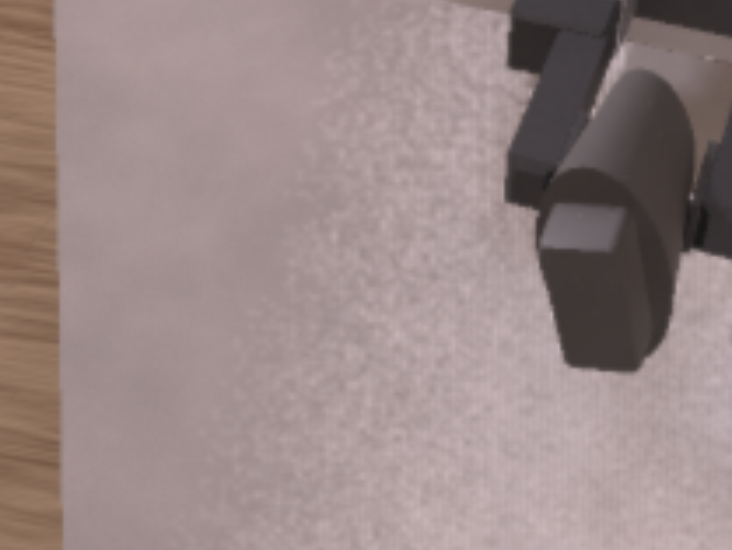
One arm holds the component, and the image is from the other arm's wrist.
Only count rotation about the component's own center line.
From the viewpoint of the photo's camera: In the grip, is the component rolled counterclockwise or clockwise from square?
Counterclockwise
